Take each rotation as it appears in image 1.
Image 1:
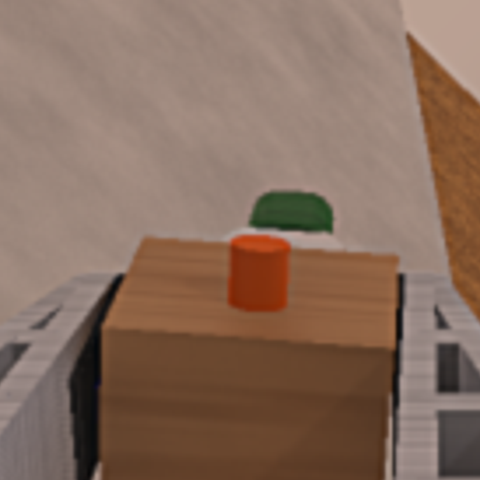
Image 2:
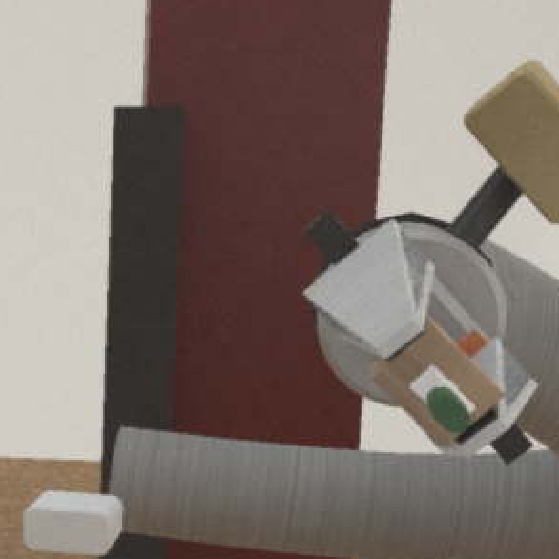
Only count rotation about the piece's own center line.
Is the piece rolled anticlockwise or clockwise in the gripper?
clockwise
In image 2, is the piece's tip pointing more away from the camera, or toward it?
toward
